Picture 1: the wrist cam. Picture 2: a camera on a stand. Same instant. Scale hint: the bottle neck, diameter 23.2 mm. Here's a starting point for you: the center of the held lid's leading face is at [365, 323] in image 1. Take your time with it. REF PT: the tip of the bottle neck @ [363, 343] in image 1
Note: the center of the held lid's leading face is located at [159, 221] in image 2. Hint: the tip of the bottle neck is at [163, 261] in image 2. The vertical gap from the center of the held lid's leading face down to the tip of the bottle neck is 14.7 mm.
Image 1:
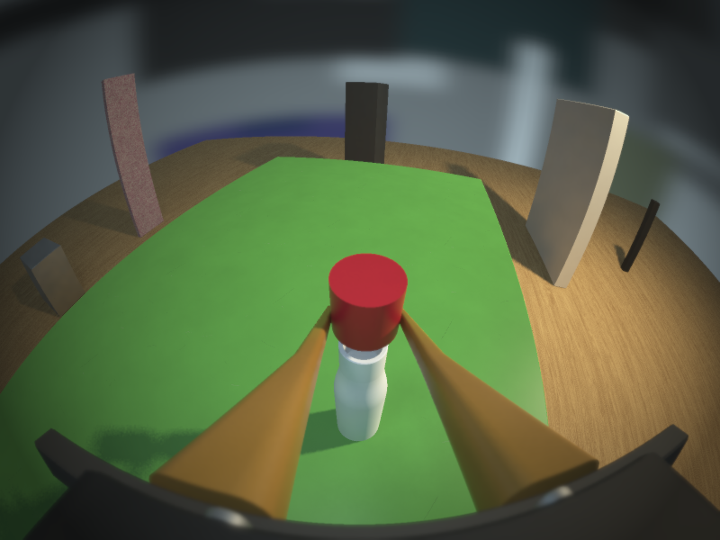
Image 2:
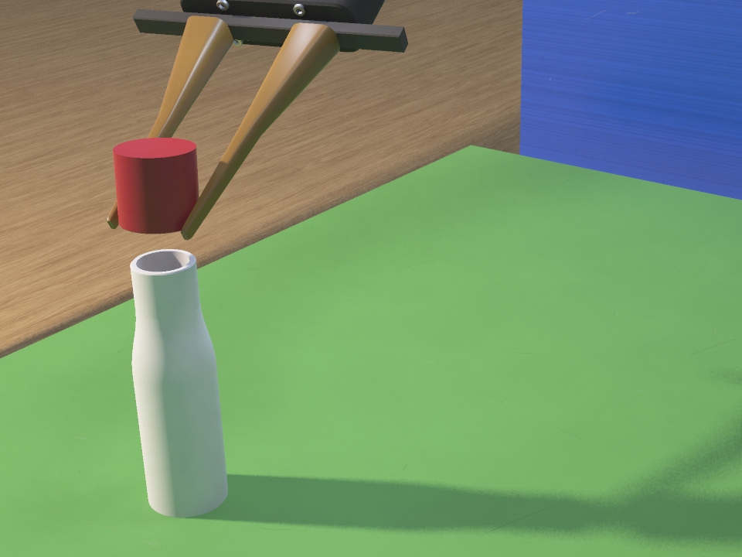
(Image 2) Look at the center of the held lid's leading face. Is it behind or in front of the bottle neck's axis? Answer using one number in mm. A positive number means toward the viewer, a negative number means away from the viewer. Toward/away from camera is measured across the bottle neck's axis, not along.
-1

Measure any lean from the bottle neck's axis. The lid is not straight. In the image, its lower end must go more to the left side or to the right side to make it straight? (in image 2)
right

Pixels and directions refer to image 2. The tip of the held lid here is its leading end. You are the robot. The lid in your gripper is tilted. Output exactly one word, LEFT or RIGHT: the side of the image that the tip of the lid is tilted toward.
LEFT

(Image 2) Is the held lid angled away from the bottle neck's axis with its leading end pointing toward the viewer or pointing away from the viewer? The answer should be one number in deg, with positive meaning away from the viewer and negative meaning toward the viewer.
-3

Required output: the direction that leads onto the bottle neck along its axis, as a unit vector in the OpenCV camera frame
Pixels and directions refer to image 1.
[-0.03, 0.80, 0.61]

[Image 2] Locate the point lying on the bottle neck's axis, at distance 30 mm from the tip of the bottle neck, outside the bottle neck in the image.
[154, 181]

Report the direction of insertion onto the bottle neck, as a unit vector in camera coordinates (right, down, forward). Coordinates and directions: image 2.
[0.03, 0.91, 0.41]

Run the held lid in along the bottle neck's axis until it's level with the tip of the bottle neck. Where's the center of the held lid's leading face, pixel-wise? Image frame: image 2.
[164, 260]

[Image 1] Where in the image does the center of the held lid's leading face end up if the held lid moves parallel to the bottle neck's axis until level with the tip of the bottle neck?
[363, 344]

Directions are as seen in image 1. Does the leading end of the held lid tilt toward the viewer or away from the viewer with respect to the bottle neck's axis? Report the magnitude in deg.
away, 4 degrees

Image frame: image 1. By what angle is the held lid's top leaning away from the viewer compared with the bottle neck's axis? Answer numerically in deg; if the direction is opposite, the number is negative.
-4

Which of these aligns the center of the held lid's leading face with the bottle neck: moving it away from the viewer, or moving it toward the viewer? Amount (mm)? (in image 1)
away, 1 mm
